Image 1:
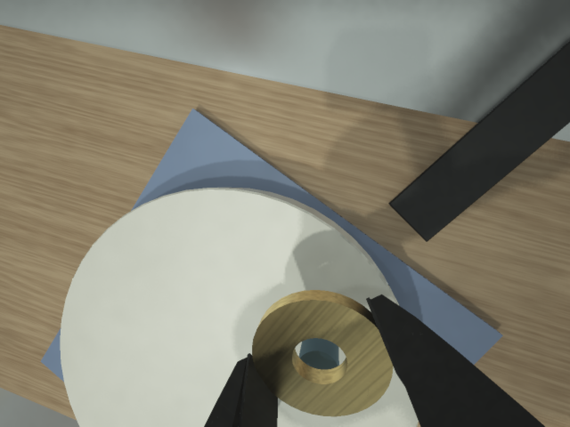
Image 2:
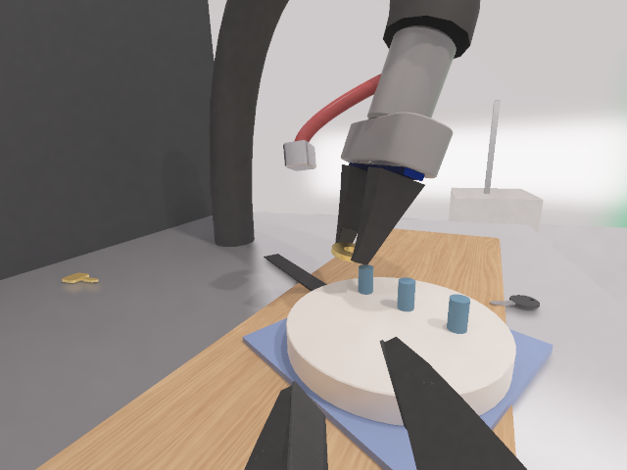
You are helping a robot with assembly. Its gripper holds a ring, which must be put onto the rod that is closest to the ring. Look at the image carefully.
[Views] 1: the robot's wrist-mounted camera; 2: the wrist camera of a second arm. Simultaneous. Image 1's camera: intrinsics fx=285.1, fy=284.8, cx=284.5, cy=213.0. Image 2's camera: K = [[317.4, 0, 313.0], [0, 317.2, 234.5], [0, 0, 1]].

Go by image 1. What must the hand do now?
Tilt the ring's tail end 10 degrees toward the camera, pivoting on its leading end. Shift the ring 16 mm away from the camera. Then push it straight on.

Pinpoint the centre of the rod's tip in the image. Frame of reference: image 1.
(317, 371)

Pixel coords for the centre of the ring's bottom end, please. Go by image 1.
(320, 348)

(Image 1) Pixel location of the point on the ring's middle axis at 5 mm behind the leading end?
(319, 360)

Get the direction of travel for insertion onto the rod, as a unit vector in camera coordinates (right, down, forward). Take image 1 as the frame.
[0.17, -0.10, 0.98]

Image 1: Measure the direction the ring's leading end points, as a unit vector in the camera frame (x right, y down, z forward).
[0.19, -0.27, 0.94]

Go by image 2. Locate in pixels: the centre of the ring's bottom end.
(350, 254)

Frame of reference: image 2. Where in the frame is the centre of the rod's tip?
(365, 267)

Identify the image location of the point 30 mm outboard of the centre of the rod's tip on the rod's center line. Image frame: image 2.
(366, 238)

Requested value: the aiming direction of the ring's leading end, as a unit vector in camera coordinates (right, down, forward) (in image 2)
[-0.14, 0.94, 0.32]

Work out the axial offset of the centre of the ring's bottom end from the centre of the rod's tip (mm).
12 mm

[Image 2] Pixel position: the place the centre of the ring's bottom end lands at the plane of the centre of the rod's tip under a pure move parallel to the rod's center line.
(350, 265)

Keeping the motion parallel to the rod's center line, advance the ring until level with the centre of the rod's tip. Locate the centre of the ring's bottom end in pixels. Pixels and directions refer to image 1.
(322, 329)

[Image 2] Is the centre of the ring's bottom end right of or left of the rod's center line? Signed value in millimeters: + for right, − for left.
-15

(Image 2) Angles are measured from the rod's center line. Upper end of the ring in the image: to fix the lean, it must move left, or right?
left
